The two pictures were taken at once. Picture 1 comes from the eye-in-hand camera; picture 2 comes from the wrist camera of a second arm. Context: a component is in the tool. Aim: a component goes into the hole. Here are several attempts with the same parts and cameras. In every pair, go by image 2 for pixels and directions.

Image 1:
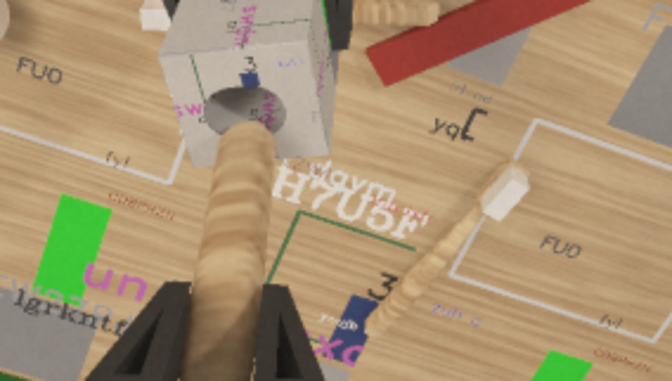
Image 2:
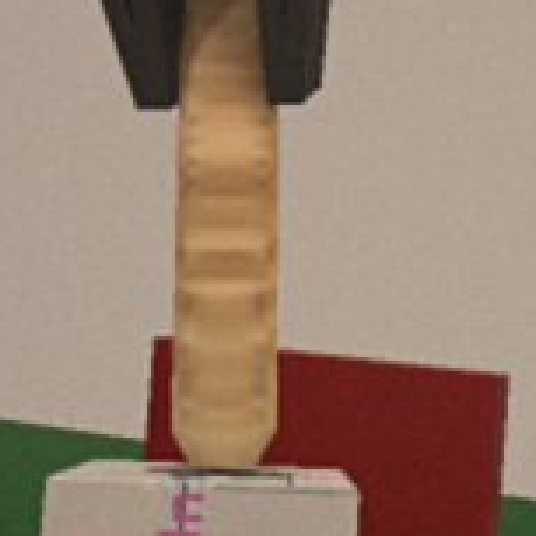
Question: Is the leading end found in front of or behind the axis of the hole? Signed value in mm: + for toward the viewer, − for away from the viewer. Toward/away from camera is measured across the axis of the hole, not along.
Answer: -4.4
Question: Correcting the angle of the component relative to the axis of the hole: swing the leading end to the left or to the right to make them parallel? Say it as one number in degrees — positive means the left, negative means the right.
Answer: 3
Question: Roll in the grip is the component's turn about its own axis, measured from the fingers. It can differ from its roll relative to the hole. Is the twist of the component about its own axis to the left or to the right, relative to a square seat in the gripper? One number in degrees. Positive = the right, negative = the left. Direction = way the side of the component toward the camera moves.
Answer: 14
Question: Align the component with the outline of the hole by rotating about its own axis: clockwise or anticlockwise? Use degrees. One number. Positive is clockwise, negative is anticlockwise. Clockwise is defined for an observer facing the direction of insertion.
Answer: 0
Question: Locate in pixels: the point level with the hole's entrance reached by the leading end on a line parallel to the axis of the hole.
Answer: [223, 470]

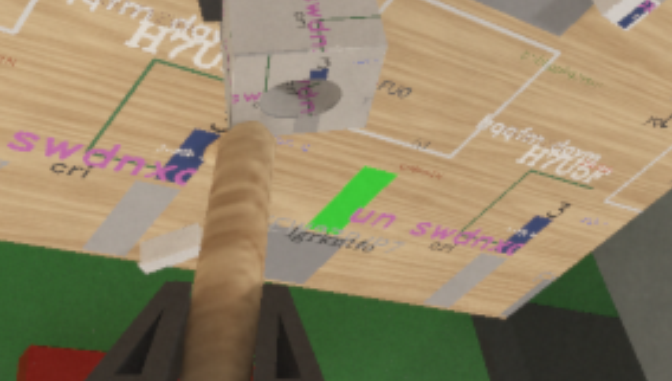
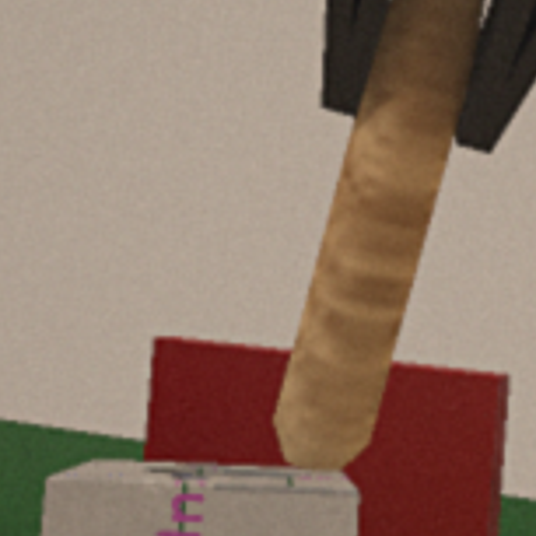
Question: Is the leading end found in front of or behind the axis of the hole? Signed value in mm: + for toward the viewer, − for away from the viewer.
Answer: -8.4
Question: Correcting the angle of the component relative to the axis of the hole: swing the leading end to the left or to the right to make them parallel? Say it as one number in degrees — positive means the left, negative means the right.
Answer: -11
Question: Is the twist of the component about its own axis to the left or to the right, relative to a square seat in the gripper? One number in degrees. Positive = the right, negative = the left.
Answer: 22
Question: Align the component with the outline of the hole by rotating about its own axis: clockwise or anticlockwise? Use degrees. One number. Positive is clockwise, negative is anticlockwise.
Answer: 22
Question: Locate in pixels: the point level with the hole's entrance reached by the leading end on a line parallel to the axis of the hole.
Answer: [312, 471]

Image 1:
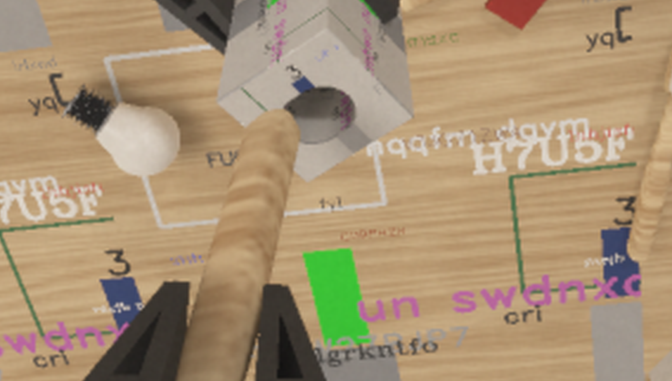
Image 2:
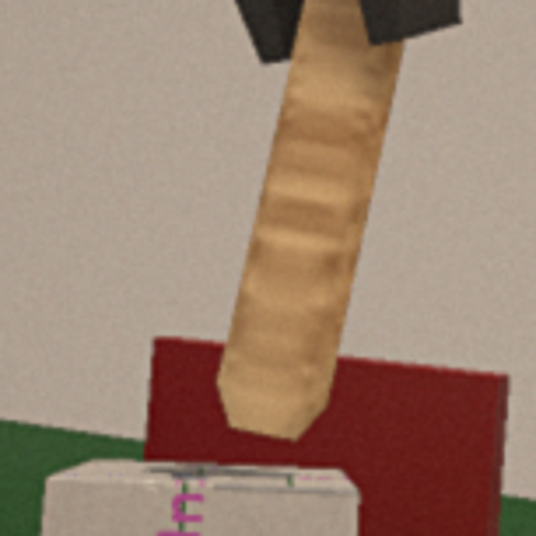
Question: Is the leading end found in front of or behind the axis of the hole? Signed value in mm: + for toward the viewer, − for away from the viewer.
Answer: 7.9
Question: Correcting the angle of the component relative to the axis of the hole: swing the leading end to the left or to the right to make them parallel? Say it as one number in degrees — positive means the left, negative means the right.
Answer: -9
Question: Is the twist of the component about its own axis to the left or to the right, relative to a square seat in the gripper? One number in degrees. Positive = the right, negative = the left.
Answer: 31
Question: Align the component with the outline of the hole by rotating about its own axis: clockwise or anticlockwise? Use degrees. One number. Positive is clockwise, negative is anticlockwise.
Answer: -14
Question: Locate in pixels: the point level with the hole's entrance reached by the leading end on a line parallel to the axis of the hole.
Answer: [260, 479]

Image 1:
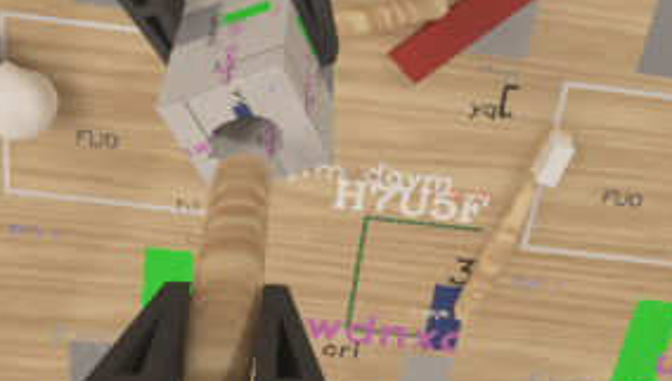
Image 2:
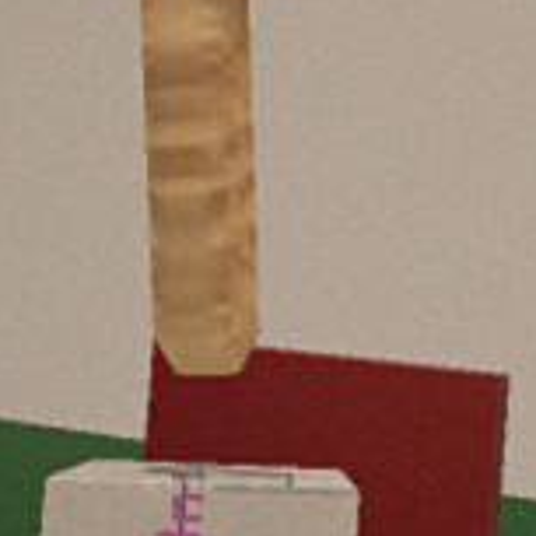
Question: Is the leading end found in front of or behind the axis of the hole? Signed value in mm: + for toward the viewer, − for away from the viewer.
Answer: 3.0
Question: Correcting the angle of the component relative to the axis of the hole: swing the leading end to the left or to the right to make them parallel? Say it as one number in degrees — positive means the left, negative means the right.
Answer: 6
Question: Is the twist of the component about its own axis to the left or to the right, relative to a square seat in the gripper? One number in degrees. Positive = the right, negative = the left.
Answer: 0
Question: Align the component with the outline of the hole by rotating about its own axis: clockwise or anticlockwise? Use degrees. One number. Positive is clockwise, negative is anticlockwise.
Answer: -27
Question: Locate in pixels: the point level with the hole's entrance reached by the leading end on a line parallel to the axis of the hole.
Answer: [200, 473]

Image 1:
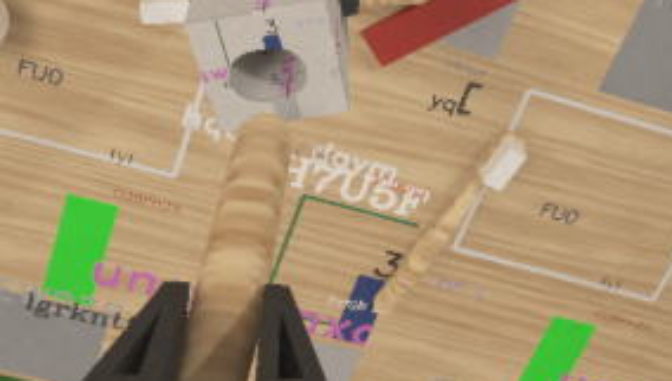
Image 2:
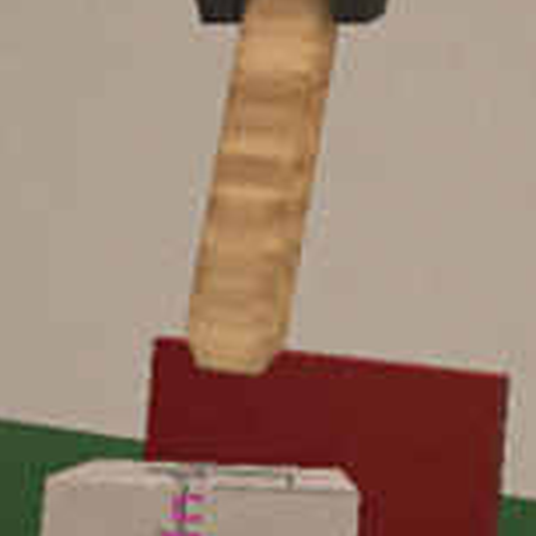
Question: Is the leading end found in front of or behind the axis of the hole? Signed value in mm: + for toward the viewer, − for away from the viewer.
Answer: -3.5
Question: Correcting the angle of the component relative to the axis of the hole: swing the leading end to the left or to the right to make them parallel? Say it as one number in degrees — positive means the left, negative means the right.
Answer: -6
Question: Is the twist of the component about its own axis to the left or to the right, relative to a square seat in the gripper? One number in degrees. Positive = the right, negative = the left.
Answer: -2
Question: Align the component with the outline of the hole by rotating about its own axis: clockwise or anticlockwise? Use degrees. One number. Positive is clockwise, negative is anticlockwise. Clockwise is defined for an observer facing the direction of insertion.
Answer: -18
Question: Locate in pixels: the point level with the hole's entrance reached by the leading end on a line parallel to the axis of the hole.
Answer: [221, 470]
